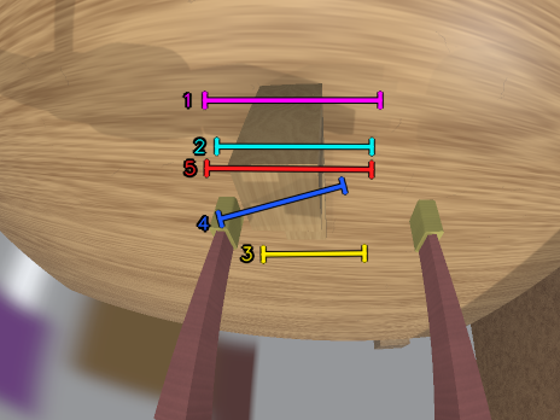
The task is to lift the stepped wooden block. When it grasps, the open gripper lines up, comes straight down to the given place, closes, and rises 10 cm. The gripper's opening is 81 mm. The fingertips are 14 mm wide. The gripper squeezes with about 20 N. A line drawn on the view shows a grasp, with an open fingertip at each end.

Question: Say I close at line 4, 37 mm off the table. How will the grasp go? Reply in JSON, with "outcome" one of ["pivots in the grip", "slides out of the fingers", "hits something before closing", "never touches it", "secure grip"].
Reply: {"outcome": "slides out of the fingers"}
